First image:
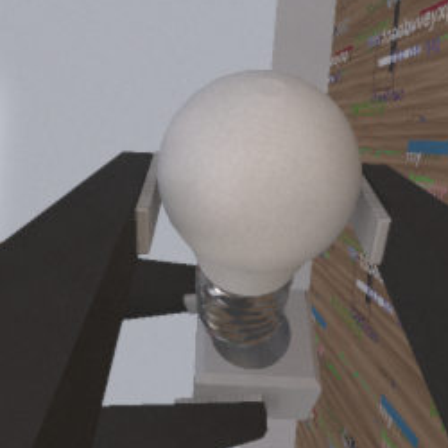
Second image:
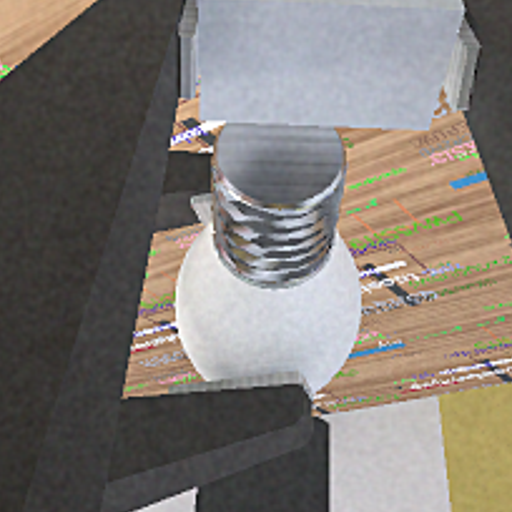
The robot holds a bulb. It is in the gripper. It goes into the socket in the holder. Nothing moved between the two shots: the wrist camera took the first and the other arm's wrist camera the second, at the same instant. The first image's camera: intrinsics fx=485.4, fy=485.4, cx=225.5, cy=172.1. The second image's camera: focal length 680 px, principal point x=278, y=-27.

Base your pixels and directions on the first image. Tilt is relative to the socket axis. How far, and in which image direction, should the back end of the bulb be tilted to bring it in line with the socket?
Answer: 2° to the right
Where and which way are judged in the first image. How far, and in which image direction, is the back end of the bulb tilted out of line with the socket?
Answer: 2° to the left
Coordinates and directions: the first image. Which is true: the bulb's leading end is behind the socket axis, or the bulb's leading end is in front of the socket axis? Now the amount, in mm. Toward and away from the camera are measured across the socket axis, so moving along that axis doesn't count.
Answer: 4.8 mm in front
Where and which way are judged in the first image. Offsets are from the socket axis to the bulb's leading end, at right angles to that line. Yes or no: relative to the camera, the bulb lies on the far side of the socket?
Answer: No
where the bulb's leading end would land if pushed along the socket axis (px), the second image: x=286, y=79
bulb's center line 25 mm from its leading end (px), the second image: x=274, y=226
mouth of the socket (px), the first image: x=250, y=329
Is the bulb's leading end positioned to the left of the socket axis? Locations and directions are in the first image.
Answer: yes
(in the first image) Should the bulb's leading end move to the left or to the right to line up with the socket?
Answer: right
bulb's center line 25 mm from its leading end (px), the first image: x=246, y=254
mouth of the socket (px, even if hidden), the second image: x=308, y=57
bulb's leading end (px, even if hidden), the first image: x=239, y=307
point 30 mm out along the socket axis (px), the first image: x=262, y=275
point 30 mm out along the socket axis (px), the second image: x=295, y=161
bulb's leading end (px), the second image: x=280, y=149
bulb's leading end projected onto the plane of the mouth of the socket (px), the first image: x=233, y=339
